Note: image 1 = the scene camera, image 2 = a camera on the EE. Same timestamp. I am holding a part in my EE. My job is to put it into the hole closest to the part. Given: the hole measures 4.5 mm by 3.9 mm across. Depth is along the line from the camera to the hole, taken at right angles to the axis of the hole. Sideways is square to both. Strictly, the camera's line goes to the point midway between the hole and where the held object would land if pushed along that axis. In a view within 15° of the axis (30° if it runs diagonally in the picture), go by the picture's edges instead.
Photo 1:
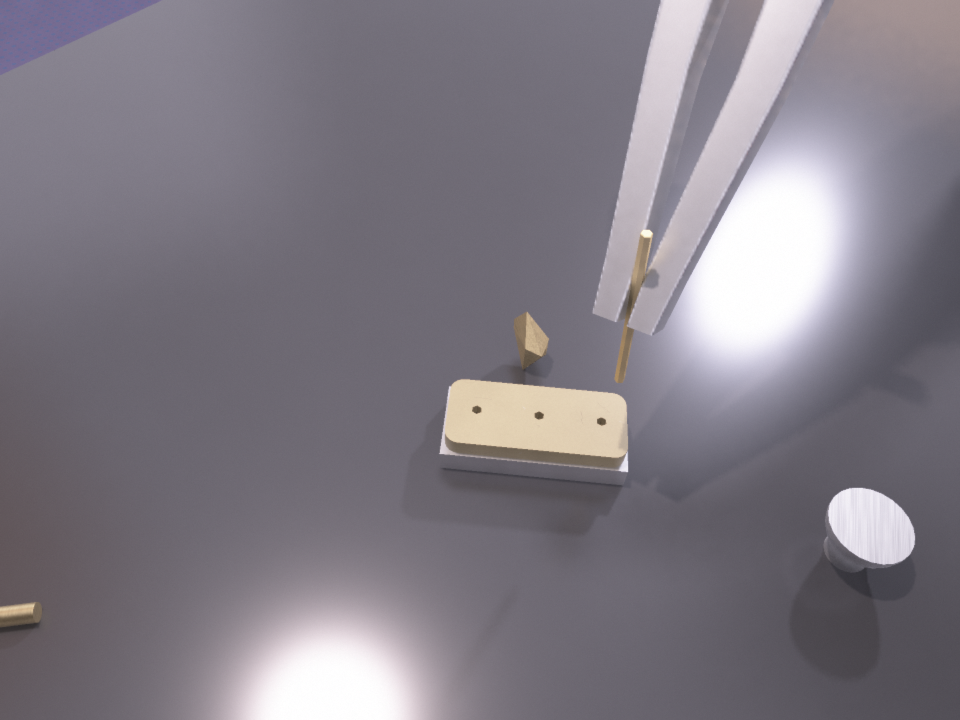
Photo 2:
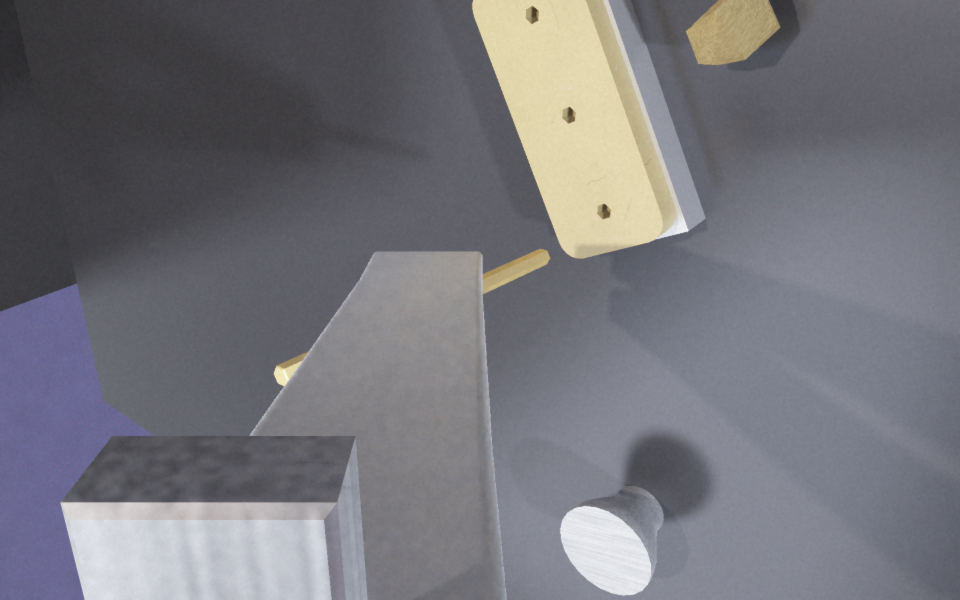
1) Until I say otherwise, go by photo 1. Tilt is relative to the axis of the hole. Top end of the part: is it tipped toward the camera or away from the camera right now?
toward
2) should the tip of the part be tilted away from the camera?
no
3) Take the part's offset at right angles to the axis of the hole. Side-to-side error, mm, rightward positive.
2 mm
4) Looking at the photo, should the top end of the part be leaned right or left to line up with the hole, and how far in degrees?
Right, 4°
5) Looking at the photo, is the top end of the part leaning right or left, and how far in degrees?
Left, 4°
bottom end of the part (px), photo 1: (619, 379)
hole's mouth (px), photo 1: (601, 421)
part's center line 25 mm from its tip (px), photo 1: (627, 338)
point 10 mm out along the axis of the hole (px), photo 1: (605, 407)
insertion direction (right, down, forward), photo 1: [-0.04, 0.63, 0.78]
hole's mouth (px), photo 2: (603, 211)
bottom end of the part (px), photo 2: (543, 256)
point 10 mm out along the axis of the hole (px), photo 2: (584, 223)
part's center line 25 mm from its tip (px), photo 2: (475, 287)
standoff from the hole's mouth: 29 mm
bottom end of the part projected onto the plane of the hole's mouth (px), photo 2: (605, 219)
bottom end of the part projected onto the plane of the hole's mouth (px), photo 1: (606, 422)
